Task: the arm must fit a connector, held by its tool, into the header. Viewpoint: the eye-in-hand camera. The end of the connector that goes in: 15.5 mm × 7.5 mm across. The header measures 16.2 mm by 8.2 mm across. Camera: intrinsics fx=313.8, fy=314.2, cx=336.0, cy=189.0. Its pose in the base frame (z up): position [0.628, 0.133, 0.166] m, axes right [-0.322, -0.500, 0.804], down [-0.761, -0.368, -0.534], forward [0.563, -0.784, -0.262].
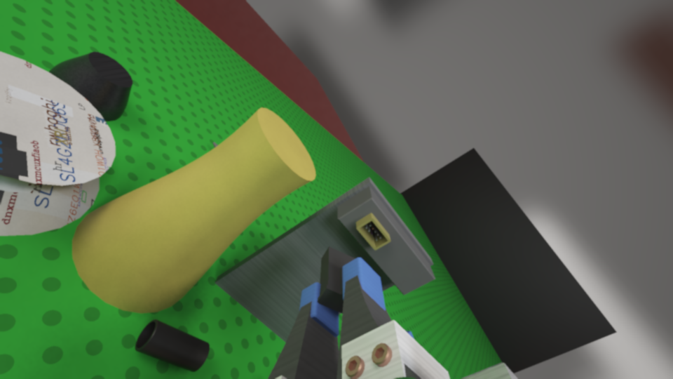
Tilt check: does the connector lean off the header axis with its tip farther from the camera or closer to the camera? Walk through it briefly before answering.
If it were straight, the connector would be seen about 39° from end-on
It's seen about 35° from end-on
Its back end leans 39 - 35 = 4° closer to the camera, so its tip points farther from the camera
Final answer: farther
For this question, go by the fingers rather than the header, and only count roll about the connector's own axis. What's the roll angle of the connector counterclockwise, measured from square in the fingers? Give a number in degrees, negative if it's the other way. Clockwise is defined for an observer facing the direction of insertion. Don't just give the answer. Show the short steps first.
Across its tip, its midline runs from (325, 252) to (353, 265)
Square in the fingers, that would run from (329, 247) to (349, 269)
So it's rolled about 23° counterclockwise
Final answer: 23
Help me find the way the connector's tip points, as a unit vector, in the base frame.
[0.82, -0.57, -0.04]
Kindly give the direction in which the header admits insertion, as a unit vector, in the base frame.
[0.84, -0.54, 0.00]
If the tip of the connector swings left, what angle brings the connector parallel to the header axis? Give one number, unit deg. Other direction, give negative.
-1
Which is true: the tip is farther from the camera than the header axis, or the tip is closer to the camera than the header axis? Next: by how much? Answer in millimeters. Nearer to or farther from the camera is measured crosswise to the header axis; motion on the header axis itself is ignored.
5.4 mm closer
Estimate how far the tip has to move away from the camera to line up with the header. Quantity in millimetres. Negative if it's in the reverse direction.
5.4
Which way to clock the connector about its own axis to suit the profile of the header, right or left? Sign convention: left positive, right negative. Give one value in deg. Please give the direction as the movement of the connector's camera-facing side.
-25
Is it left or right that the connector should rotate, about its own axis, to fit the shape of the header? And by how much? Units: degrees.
25° right
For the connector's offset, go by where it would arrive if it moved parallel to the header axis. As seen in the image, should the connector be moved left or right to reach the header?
Right
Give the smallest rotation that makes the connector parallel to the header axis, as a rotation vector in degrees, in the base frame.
[-1, -2, 2]
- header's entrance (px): (373, 234)
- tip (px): (339, 258)
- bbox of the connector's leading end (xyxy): [321, 246, 357, 270]
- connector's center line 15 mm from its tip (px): (340, 279)
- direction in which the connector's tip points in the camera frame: [-0.01, -0.39, 0.92]
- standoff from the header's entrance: 24.5 mm
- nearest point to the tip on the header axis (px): (379, 264)
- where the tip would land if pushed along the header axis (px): (339, 229)
